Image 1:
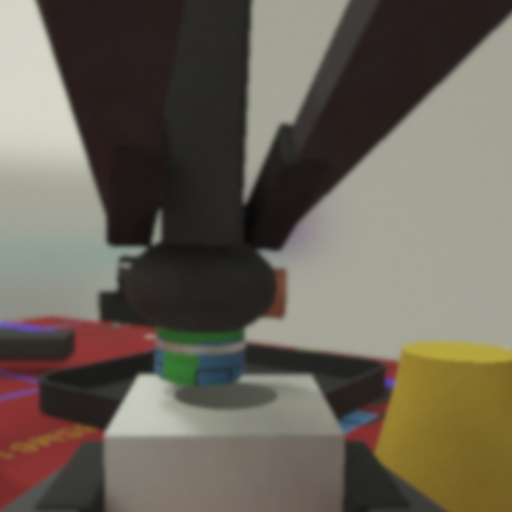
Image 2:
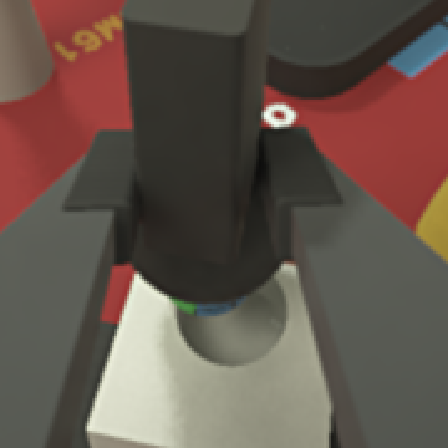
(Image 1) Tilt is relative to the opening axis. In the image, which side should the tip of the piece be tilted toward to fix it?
Right

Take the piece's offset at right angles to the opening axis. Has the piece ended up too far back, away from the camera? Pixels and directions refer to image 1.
Yes

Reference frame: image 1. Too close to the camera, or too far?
Too far.

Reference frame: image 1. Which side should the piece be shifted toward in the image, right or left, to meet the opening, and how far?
Right, 5.0 mm
